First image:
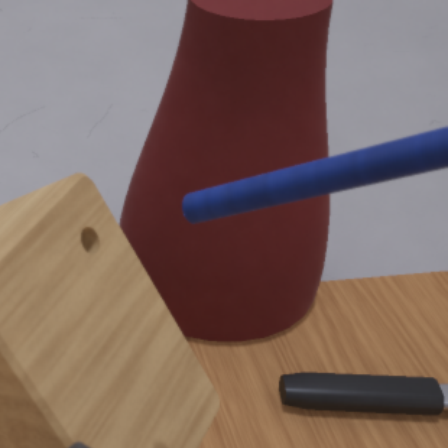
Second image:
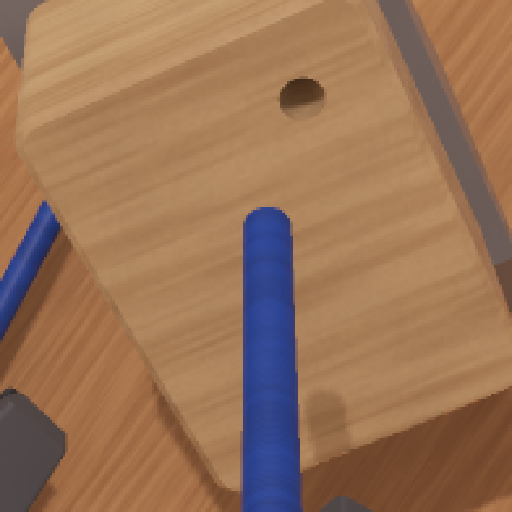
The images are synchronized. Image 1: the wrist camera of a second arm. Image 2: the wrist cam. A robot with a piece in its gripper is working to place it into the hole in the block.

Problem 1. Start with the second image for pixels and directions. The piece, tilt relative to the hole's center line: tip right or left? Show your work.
Tip at (267, 224)
30 mm back along its center line: (271, 453)
If it were straight, that would be at (297, 431)
The difference has a component of 30.2 px left
At about 13.01 px/mm, that's 30.2 / 13.01 = 2.3 mm
Its back end leans asin(2.3 / 30) = 4° that way, so its tip points right
Answer: right
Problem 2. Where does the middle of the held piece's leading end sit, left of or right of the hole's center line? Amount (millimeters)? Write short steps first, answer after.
Tip at (267, 224), hole at (302, 99)
Gap along the axis ≈ 23.9 mm
Pushed straight in, it lands at (249, 104)
Its miss has a component of 53.1 px left
Scale that way ≈ 9.59 px/mm
Offset = 53.1 / 9.59 = 5.5 mm
Answer: left, 5.5 mm
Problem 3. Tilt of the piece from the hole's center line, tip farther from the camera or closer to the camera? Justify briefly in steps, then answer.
If it were straight, the piece would be seen about 32° from end-on
It's seen about 36° from end-on
Its back end leans 36 - 32 = 4° farther from the camera, so its tip points closer to the camera
Answer: closer
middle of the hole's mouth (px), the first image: (90, 240)
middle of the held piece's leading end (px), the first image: (190, 209)
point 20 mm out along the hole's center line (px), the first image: (187, 208)
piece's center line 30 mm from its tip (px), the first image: (406, 157)
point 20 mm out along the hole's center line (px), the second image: (322, 197)
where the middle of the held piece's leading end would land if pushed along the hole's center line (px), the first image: (70, 247)
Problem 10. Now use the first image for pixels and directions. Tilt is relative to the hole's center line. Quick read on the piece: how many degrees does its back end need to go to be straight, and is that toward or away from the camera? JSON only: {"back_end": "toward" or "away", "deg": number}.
{"back_end": "away", "deg": 4}
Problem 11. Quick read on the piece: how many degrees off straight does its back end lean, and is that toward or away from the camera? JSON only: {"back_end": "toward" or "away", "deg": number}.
{"back_end": "toward", "deg": 4}
